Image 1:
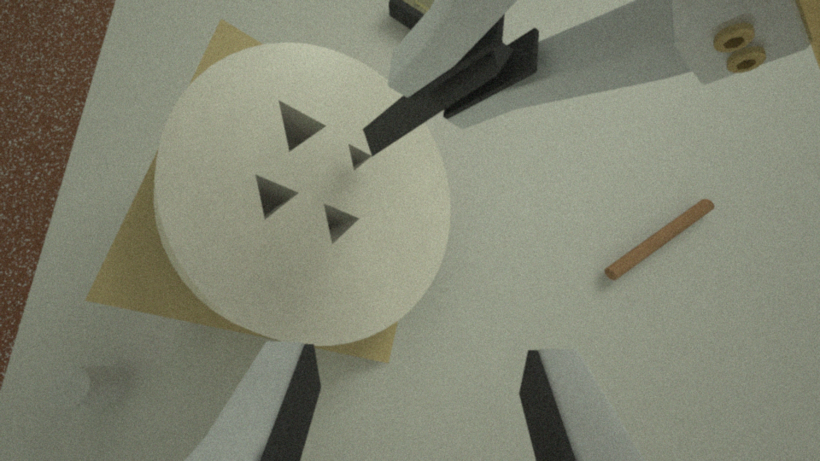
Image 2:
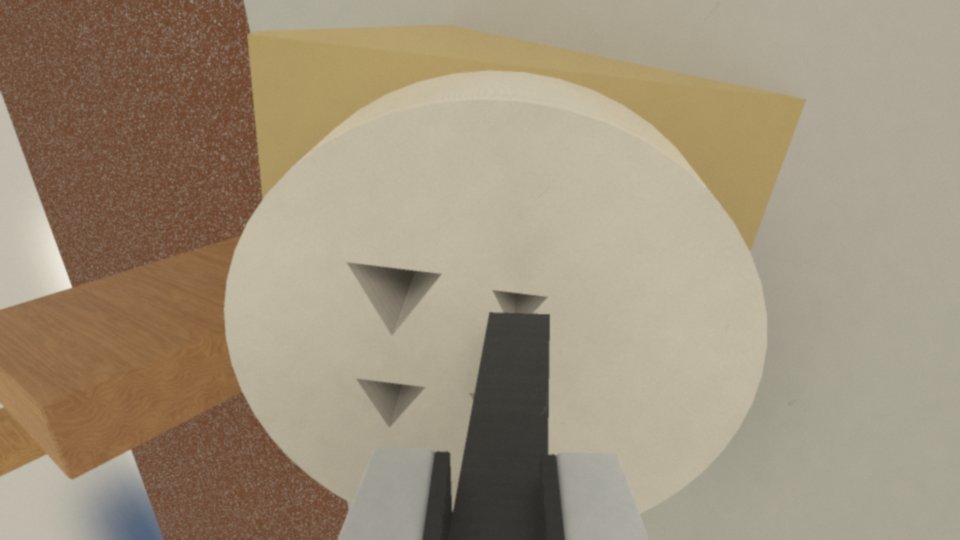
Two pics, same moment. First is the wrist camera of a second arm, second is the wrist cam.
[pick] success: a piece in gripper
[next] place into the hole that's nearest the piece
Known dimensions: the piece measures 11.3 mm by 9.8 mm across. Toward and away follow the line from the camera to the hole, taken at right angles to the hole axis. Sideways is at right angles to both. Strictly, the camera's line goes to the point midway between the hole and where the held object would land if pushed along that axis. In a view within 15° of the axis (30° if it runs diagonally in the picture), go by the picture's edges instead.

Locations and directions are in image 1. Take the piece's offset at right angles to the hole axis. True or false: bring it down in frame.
True
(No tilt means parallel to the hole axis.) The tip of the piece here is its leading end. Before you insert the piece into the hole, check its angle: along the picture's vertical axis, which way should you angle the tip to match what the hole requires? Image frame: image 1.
Up
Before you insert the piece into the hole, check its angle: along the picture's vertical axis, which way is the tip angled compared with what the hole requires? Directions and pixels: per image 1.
Down
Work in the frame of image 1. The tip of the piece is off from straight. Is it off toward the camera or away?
away
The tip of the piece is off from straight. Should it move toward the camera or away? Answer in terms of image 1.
toward
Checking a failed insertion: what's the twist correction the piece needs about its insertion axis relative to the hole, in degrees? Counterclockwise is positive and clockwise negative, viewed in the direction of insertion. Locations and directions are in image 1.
-8°
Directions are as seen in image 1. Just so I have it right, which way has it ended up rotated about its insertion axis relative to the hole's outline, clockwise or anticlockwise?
Anticlockwise
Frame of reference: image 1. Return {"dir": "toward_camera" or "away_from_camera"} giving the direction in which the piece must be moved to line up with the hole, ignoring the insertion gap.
{"dir": "toward_camera"}
